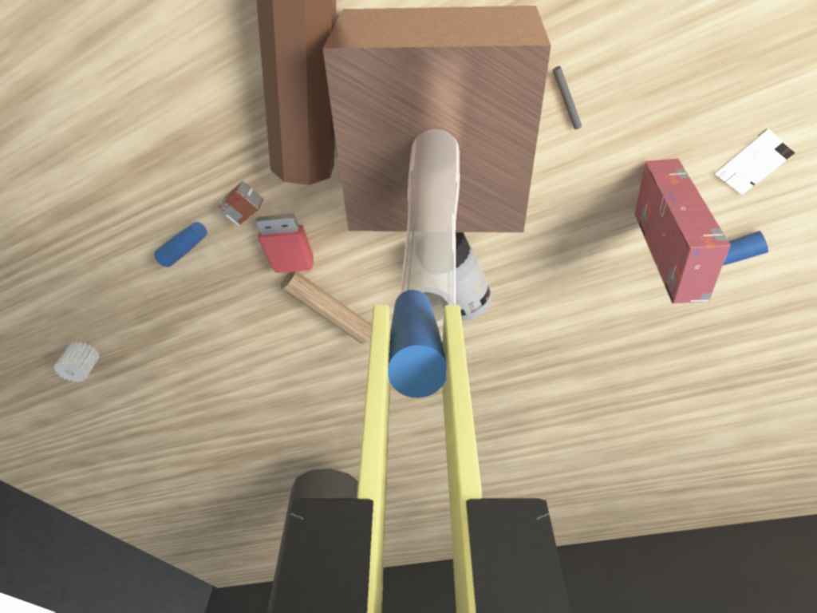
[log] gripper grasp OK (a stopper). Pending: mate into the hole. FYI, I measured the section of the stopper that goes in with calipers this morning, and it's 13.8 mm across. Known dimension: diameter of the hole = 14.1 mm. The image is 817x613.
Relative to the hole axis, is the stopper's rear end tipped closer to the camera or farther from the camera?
closer
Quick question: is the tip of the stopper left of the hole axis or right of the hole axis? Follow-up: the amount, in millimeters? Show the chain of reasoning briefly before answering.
Tip at [412, 306], hole at [427, 308]
Gap along the axis ≈ 4.3 mm
Pushed straight in, it lands at [413, 296]
Its miss has a component of 14.8 px left
Scale that way ≈ 3.12 px/mm
Offset = 14.8 / 3.12 = 4.7 mm
=> 4.7 mm left
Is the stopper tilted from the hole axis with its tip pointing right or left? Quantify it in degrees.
4° left
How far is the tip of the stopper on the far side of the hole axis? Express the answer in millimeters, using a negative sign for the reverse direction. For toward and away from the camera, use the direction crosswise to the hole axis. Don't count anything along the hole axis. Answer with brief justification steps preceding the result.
Tip at [412, 306], hole at [427, 308]
Gap along the axis ≈ 4.3 mm
Pushed straight in, it lands at [413, 296]
Its miss has a component of 10.2 px closer to the camera
Scale that way ≈ 2.23 px/mm
Offset = 10.2 / 2.23 = 4.6 mm
=> -4.6
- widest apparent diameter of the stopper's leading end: 36 px
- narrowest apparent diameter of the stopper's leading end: 33 px
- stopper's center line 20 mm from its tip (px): [414, 334]
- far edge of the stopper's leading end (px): [411, 322]
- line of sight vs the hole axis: 45°
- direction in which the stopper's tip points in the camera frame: [-0.03, -0.39, 0.92]
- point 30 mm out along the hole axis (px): [423, 382]
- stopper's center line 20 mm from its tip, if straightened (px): [408, 355]
